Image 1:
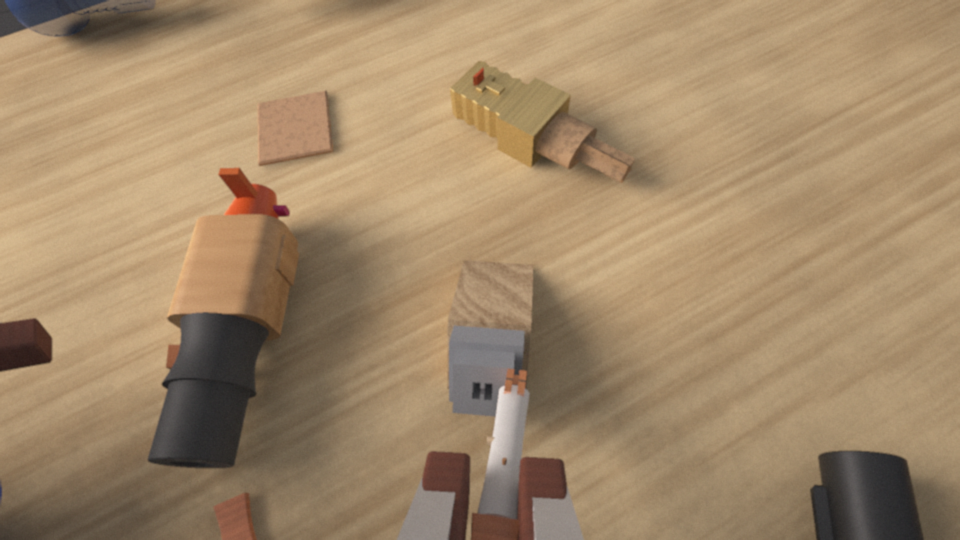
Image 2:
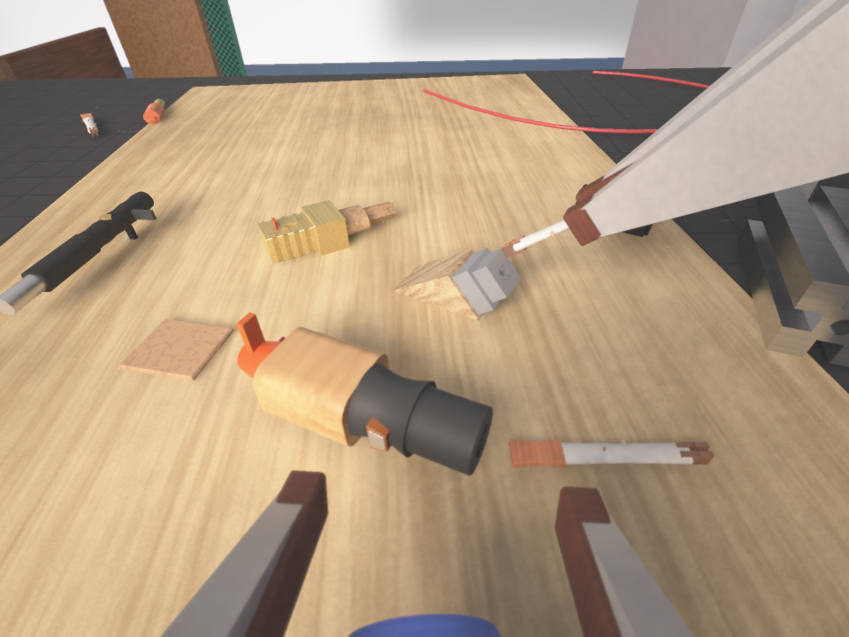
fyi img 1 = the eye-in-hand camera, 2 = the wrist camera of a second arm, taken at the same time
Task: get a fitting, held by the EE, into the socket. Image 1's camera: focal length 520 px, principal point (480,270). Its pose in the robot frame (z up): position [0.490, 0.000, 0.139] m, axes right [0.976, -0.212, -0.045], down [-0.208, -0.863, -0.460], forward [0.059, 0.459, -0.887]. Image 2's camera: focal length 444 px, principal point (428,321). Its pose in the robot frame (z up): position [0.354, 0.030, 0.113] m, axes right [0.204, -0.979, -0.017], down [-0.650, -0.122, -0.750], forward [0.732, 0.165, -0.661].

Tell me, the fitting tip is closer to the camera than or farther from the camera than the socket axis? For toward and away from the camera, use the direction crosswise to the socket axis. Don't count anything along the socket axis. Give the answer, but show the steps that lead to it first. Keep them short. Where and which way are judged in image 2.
Image 2: leading end at (505,250), socket at (504,272)
Image 1: leading end at (516,377), socket at (482,391)
Let g be the gap along the axis, d the offset away from image 2's camera, and s the offset downward in image 2
s ≈ -7.1 mm
In image 2 it looks 3.6 mm out along the axis: 0.82 g + 0.57 d + 0.01 s = 3.6
In image 1 it looks 7.2 mm across the axis (right is positive): 0.98 d - 0.2 s = 7.2
Solving: g = 0.4 mm, d = 5.9 mm
Answer: Farther

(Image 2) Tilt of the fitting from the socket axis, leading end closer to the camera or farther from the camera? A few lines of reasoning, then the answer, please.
Leading end at (505,250)
20 mm back along its center line: (550,231)
If it were straight, that would be at (551,230)
The difference has a component of 1.0 px closer to the camera
At about 1.41 px/mm, that's 1.0 / 1.41 = 0.7 mm
Its tail end leans asin(0.7 / 20) = 2° that way, so its leading end points farther from the camera
Answer: Farther

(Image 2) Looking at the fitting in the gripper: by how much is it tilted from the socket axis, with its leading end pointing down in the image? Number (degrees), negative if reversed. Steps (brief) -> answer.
Leading end at (505,250)
20 mm back along its center line: (550,231)
If it were straight, that would be at (551,230)
The difference has a component of 0.8 px down in the image
At about 2.91 px/mm, that's 0.8 / 2.91 = 0.3 mm
Its tail end leans asin(0.3 / 20) = 1° that way, so its leading end points up in the image
Answer: -1

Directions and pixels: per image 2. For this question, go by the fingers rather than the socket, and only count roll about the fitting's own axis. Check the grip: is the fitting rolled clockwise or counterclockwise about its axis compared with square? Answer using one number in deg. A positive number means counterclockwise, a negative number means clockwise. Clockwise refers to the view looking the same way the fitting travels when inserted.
-2

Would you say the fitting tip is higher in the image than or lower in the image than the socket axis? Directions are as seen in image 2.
Higher

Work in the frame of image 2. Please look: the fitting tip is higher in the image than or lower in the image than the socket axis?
Higher
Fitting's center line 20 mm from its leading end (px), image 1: (508,436)
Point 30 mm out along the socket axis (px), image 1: (465,489)
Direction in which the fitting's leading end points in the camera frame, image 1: [0.14, -0.38, 0.91]
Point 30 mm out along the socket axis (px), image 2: (576,242)
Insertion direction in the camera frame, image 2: [-0.66, 0.24, 0.72]
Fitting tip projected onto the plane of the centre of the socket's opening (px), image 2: (505,251)
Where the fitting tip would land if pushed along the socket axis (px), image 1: (516,376)
